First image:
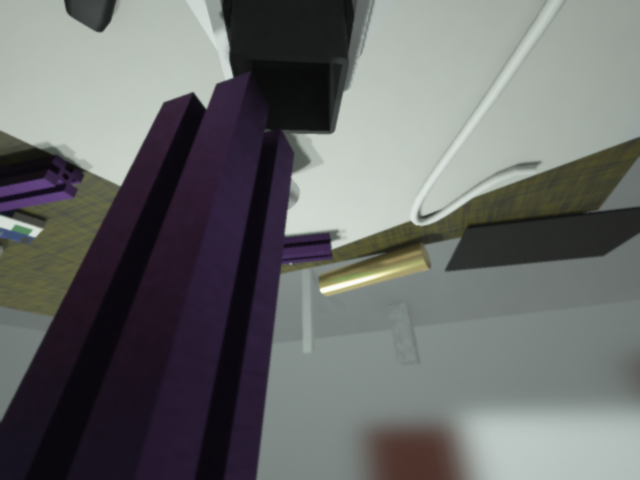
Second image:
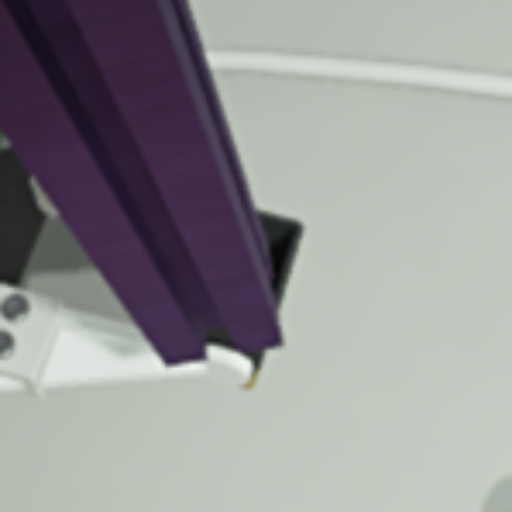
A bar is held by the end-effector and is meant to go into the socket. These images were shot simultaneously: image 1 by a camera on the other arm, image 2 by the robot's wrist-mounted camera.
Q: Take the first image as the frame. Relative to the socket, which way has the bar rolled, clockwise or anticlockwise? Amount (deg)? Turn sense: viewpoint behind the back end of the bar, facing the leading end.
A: anticlockwise, 24 degrees
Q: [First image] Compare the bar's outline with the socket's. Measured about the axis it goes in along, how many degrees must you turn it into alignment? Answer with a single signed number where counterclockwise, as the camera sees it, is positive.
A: -24 degrees
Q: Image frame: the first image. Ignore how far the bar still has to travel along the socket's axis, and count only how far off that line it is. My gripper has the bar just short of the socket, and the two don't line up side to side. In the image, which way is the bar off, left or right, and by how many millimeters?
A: Left, 12.1 mm
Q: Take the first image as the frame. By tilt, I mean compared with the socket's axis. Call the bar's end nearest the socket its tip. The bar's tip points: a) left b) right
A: b
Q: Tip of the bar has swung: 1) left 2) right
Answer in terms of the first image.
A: 2
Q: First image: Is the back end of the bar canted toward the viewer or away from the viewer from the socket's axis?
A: toward
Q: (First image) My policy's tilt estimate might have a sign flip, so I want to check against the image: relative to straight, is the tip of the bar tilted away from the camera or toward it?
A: The tip is tilted away from the camera.
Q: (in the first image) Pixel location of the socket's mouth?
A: (290, 100)
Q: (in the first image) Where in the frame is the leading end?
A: (234, 129)
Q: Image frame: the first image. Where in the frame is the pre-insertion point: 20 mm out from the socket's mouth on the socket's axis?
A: (291, 180)
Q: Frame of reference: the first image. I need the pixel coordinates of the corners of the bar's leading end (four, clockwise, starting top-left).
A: (163, 102), (250, 71), (294, 153), (222, 170)
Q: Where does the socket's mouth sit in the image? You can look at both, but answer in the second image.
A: (227, 258)
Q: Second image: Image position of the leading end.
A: (216, 303)
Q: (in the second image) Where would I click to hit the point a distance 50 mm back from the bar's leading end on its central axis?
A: (143, 153)
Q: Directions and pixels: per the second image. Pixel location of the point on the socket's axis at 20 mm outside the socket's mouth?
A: (237, 203)
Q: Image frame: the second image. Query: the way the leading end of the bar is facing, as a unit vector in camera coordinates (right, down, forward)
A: [0.33, 0.37, 0.87]
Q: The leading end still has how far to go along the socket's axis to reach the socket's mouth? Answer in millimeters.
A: 7.2 mm
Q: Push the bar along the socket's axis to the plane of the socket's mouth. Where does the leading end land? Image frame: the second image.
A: (213, 319)
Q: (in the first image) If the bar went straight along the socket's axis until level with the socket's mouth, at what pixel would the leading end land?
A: (235, 102)
